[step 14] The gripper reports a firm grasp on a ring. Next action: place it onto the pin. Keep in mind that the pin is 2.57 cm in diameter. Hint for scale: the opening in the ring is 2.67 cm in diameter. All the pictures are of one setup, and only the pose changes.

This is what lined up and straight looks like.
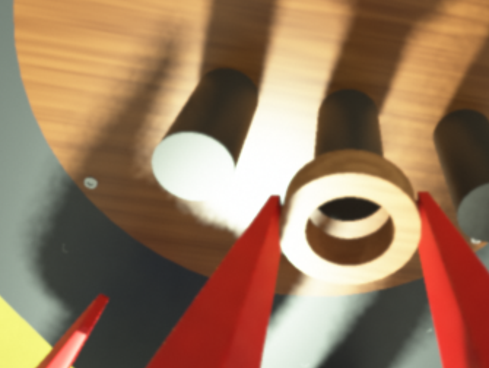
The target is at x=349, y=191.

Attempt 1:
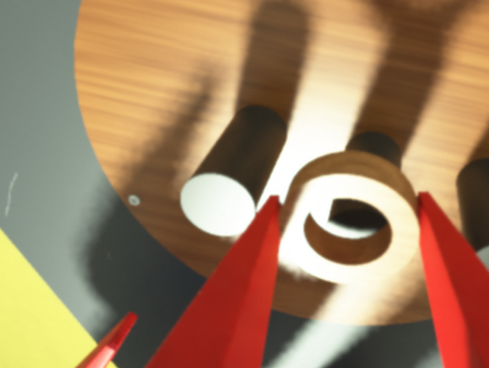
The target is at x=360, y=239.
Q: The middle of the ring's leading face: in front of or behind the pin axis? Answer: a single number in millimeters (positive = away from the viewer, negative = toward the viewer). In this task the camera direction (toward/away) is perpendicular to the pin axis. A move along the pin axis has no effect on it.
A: -17.9

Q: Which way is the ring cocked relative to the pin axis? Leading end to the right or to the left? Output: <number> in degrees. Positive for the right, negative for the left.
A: -1

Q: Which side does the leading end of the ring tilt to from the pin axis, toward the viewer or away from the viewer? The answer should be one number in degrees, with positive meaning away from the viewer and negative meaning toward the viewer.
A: -2

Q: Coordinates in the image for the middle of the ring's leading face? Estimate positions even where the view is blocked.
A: x=351, y=205

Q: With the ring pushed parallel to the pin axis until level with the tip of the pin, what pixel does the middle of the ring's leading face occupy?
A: x=353, y=194

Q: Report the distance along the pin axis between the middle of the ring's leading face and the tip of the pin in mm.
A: 5.4 mm

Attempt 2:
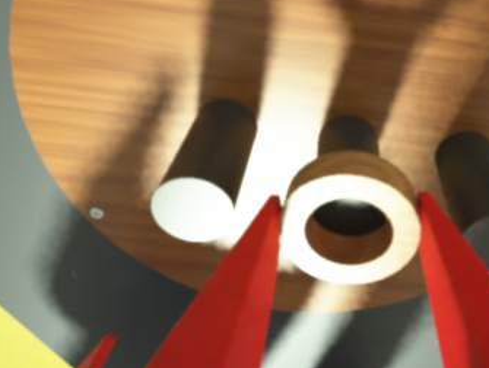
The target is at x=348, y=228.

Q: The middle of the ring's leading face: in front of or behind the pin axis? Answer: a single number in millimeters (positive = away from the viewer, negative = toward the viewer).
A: -10.8

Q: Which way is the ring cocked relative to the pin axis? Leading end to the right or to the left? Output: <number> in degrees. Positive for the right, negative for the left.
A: 3

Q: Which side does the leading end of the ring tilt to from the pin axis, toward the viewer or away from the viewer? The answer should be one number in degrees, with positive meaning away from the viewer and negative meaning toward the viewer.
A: 0

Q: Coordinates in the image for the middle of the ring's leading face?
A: x=350, y=205

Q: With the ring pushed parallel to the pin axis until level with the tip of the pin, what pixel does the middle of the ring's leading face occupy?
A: x=350, y=202

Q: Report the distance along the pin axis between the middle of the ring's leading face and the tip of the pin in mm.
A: 1.3 mm
